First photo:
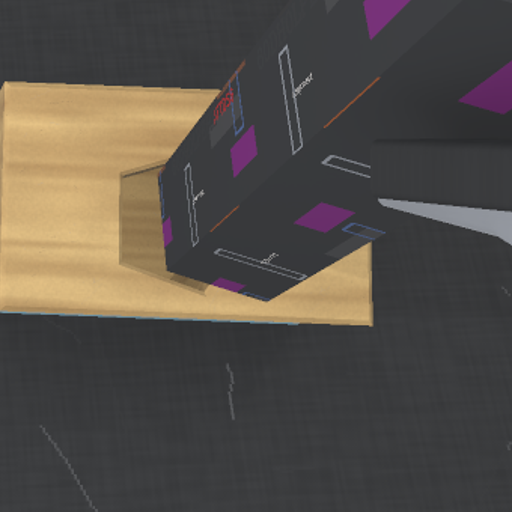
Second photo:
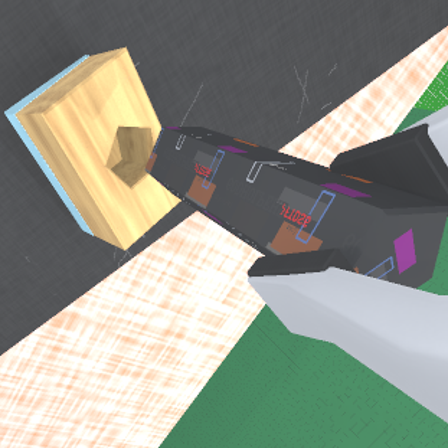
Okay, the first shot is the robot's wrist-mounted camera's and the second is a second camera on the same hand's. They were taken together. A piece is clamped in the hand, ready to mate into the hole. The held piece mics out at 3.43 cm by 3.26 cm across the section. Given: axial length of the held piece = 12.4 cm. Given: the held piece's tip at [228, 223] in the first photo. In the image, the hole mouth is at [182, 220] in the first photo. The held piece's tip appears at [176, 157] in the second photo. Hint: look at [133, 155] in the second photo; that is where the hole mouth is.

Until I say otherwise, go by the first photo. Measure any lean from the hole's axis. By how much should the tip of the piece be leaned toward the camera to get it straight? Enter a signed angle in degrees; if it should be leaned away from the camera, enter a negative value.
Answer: -2°
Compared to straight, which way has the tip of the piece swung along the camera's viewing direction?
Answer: Toward the camera
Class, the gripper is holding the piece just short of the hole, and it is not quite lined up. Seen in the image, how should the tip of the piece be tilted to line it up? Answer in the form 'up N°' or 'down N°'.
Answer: up 13°
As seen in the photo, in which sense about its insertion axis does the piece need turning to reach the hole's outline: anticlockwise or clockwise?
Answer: clockwise
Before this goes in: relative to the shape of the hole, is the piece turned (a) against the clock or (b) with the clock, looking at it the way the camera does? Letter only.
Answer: a
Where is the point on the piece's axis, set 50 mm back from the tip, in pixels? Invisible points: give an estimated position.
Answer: [318, 143]
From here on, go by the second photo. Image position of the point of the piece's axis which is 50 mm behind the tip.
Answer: [232, 185]
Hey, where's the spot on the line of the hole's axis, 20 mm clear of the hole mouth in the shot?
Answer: [154, 157]
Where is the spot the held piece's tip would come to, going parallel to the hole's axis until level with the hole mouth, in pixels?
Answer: [136, 152]
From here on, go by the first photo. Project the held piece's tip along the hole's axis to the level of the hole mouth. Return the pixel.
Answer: [183, 228]
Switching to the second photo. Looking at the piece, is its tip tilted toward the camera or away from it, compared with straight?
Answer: away
